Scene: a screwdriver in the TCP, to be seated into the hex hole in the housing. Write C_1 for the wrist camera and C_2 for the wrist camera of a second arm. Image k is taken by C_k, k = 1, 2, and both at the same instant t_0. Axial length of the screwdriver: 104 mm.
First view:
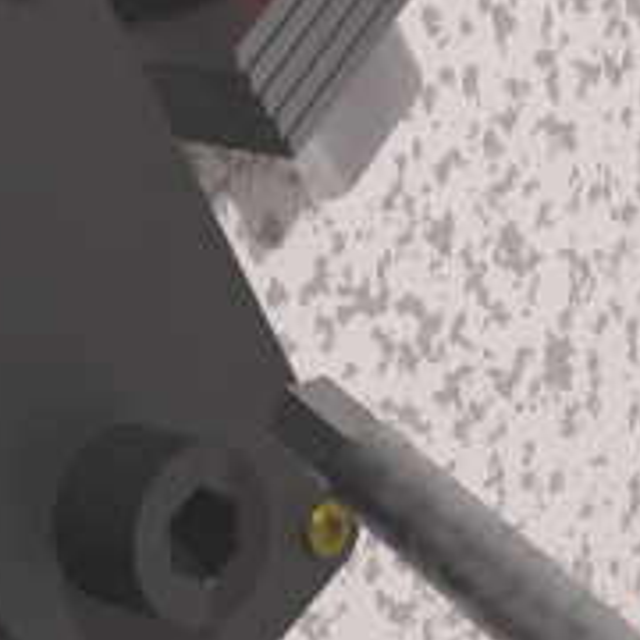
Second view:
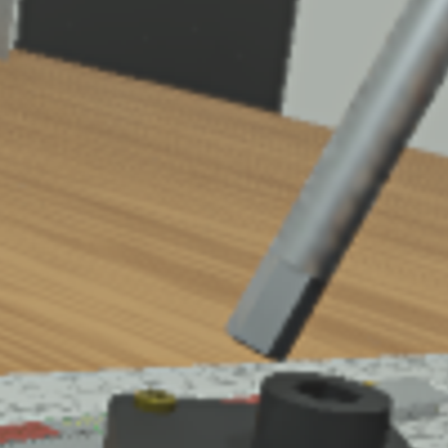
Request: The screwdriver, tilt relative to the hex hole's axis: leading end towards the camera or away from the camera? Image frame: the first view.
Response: away
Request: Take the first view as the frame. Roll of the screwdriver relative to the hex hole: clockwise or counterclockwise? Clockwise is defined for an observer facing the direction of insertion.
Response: clockwise
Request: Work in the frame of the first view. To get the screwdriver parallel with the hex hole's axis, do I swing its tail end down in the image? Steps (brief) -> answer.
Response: Leading end at (304, 414)
30 mm back along its center line: (515, 593)
If it were straight, that would be at (609, 484)
The difference has a component of 128.7 px down in the image
At about 13.55 px/mm, that's 128.7 / 13.55 = 9.5 mm
Its tail end leans asin(9.5 / 30) = 18° that way, so its leading end points up in the image
Answer: no
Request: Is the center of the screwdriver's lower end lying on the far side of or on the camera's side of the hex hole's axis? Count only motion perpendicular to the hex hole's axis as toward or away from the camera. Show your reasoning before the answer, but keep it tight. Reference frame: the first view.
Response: The first view: leading end at (304, 414), hex hole at (205, 536)
The second view: leading end at (252, 348), hex hole at (327, 391)
Let g be the gap along the axis, d the offset away from the first view's camera, and s the offset downward in the first view
s ≈ -11.6 mm
In the first view it looks 5.3 mm out along the axis: 0.73 g + 0.68 d + 0.03 s = 5.3
In the second view it looks -8.6 mm across the axis (right is positive): -0.81 d + 0.59 s = -8.6
Solving: g = 5.7 mm, d = 2.2 mm
Answer: far side
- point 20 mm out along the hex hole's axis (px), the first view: (396, 588)
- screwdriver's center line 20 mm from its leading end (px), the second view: (345, 183)
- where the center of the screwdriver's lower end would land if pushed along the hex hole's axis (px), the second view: (245, 397)
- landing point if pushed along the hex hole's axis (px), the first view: (253, 402)
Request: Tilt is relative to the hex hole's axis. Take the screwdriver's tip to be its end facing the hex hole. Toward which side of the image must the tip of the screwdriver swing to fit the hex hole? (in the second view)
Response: Right
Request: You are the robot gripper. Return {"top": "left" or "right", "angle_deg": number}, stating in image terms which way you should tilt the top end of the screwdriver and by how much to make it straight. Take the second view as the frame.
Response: {"top": "left", "angle_deg": 20}
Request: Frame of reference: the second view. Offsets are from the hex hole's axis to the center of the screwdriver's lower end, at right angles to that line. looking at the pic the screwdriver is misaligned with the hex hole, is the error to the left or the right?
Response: to the left
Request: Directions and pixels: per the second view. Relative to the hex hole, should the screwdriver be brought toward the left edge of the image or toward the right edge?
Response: It should be brought toward the right edge.
